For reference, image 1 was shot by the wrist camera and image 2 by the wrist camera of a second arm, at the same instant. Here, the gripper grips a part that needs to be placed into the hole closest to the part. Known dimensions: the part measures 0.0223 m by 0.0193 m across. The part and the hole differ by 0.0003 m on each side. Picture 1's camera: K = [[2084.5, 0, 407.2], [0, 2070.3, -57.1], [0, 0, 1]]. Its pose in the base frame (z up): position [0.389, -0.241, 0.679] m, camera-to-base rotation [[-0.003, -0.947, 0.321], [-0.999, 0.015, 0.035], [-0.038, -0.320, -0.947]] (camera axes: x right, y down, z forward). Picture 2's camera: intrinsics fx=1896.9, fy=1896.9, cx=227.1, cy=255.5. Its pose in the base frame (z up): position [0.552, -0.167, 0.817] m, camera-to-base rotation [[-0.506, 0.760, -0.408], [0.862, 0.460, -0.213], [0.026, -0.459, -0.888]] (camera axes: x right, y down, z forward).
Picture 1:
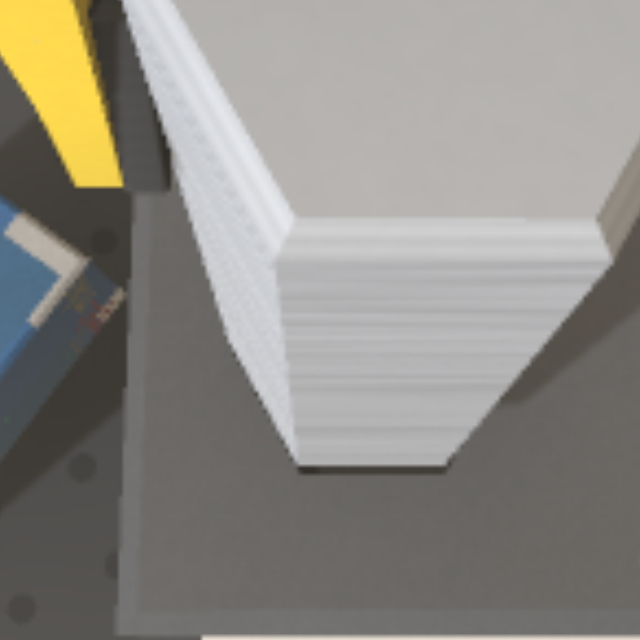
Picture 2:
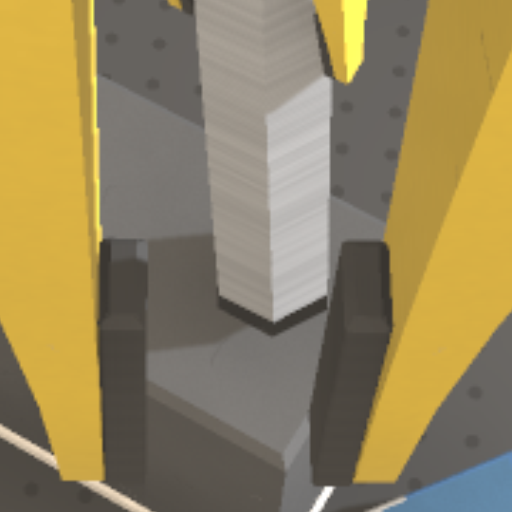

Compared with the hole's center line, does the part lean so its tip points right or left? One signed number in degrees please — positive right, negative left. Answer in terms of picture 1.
-4.6
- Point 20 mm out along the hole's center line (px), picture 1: (358, 310)
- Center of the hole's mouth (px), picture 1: (373, 347)
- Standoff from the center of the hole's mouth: 0.004 m
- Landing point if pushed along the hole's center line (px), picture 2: (272, 279)
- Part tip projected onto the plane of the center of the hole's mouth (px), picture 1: (373, 348)
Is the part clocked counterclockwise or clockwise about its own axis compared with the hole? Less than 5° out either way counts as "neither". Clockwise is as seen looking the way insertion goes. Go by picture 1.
neither
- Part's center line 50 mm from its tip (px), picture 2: (268, 113)
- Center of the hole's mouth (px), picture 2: (272, 280)
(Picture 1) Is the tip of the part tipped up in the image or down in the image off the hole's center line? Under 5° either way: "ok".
ok
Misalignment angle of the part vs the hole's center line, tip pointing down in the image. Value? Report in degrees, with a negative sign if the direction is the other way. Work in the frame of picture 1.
-0.6
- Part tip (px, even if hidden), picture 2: (273, 271)
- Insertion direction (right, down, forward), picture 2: [-0.03, 0.46, 0.89]
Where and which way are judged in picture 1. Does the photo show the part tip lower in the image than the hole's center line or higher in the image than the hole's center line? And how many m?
0.000 m
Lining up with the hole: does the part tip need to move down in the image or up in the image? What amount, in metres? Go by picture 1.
0.000 m
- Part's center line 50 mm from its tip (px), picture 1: (392, 230)
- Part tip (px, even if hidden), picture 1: (370, 342)
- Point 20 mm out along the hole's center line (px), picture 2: (277, 228)
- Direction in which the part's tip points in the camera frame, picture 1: [-0.04, 0.31, 0.95]
